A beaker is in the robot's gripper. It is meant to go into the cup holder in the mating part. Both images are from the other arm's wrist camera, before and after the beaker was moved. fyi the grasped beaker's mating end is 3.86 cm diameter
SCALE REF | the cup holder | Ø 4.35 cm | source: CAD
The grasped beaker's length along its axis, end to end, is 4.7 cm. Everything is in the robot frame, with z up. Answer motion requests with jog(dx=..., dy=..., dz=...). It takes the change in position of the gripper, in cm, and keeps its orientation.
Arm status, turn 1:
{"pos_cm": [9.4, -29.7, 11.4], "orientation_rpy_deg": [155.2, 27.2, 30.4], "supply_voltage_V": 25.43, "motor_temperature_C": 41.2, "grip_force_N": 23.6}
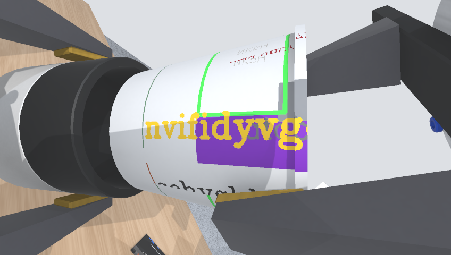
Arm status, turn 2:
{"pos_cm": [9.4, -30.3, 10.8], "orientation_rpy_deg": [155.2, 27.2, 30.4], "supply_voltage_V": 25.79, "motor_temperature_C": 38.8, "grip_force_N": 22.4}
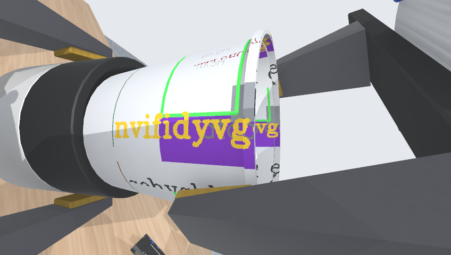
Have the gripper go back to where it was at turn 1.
jog(dx=0.0, dy=0.6, dz=0.6)

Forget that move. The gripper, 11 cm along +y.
jog(dx=0.0, dy=11.0, dz=0.0)

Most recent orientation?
[155.2, 27.2, 30.4]
